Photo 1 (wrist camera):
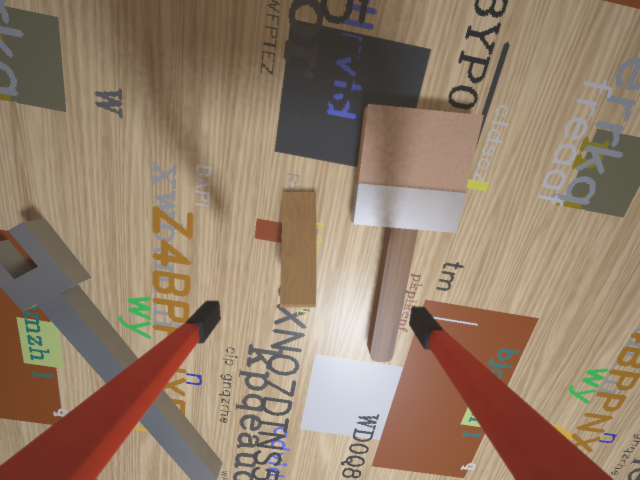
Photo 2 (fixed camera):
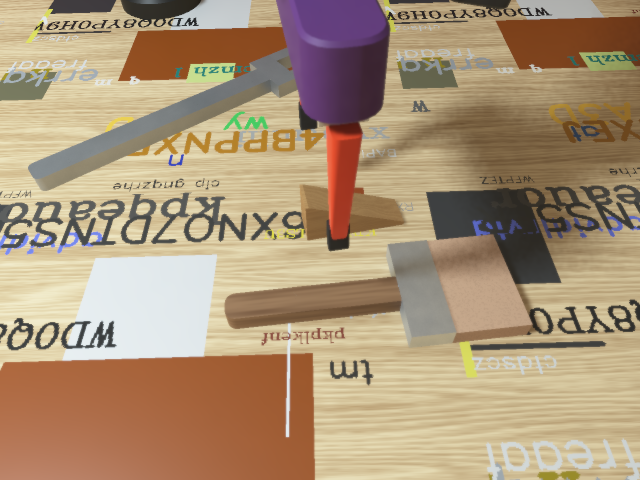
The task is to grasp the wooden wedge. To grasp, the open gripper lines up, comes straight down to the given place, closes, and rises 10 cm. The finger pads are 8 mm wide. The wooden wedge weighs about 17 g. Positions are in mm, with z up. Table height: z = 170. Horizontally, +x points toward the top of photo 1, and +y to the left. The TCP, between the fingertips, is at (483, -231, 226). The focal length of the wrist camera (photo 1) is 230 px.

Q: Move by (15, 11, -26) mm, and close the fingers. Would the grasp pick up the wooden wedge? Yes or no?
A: No

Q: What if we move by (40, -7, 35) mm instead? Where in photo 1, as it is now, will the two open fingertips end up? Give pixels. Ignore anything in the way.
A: (181, 258) and (483, 267)

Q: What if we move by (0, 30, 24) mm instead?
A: (123, 342) and (360, 349)

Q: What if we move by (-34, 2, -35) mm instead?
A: (243, 326) and (382, 330)

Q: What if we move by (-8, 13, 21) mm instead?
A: (170, 354) and (395, 360)

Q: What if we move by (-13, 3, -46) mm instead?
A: (245, 291) and (379, 295)

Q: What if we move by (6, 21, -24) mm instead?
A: (201, 280) and (361, 284)

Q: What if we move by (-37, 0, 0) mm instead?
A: (227, 369) and (403, 374)
